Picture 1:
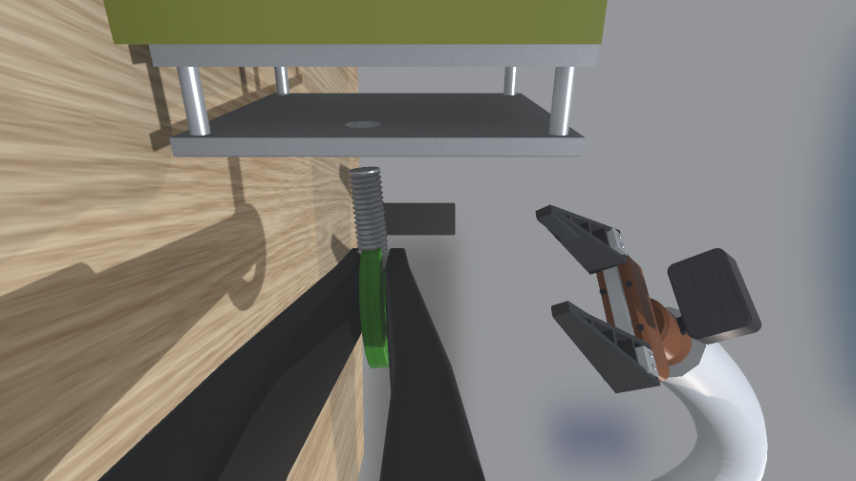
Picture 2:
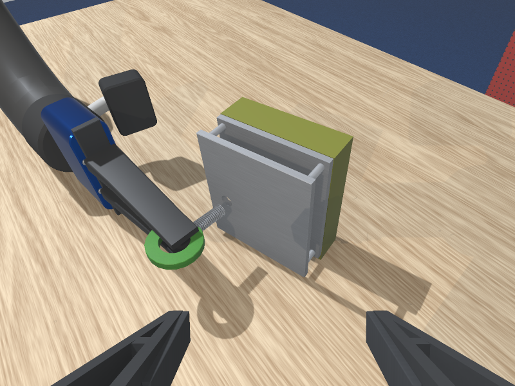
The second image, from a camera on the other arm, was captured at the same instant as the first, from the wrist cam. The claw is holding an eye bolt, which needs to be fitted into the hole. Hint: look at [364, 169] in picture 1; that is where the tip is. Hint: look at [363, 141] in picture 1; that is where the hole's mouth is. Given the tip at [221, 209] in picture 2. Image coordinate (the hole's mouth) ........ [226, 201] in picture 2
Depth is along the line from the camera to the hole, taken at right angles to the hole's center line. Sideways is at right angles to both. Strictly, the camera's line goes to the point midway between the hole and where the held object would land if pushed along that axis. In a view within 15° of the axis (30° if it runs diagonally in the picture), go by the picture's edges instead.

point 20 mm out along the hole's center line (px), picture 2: [209, 217]
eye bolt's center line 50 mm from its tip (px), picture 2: [169, 247]
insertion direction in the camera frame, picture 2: [0.59, -0.61, 0.53]
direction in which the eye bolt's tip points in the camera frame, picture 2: [0.68, -0.51, 0.52]
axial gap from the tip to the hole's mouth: 8.8 mm
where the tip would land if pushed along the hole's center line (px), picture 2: [228, 202]
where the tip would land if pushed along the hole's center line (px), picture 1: [362, 139]

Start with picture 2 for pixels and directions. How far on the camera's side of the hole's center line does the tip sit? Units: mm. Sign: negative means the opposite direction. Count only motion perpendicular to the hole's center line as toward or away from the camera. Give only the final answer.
0.7

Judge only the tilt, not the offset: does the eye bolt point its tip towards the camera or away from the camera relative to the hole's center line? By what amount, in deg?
0°

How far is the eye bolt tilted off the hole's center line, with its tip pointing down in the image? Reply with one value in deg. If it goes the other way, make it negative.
8

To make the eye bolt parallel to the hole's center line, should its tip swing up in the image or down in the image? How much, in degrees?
up, 8°

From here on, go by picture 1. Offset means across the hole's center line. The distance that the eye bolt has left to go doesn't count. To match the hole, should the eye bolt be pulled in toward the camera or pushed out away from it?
Pulled in

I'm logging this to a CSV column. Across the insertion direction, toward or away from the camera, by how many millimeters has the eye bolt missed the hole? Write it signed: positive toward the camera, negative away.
-2.2
